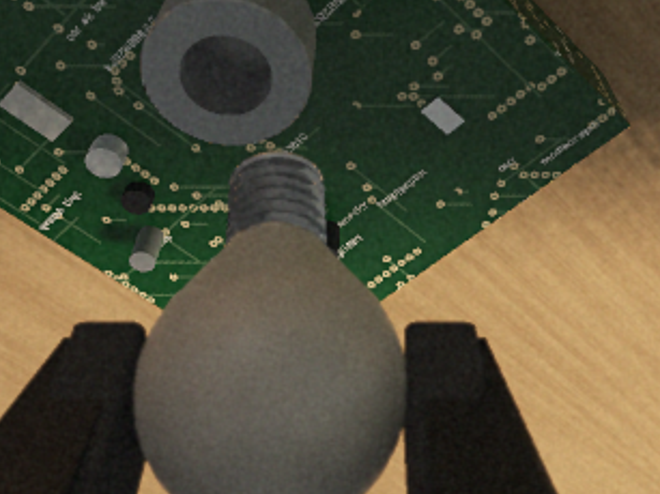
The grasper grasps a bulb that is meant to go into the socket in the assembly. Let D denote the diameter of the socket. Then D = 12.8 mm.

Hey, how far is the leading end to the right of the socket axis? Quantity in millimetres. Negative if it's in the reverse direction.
9.5
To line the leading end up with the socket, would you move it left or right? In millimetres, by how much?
9.5 mm left
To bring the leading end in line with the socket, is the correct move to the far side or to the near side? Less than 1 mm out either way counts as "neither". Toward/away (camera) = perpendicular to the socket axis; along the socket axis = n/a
near side
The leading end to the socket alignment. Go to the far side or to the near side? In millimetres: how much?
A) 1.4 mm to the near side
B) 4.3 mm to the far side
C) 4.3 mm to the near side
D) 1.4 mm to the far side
C
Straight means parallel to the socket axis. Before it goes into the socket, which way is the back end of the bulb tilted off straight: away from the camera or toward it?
The back end is tilted 8° away from the camera.
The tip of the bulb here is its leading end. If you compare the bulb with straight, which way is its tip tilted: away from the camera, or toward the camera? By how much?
Toward the camera, 8 degrees
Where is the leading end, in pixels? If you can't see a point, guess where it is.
(277, 182)
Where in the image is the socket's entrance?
(225, 76)
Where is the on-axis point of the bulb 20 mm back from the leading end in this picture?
(274, 320)
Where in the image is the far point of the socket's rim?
(218, 114)
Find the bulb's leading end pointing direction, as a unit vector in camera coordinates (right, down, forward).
[-0.07, -0.66, 0.75]
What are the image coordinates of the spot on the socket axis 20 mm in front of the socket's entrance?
(200, 163)
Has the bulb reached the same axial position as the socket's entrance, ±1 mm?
no
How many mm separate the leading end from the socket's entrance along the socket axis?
15.1 mm
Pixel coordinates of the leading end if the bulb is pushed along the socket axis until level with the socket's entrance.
(287, 116)
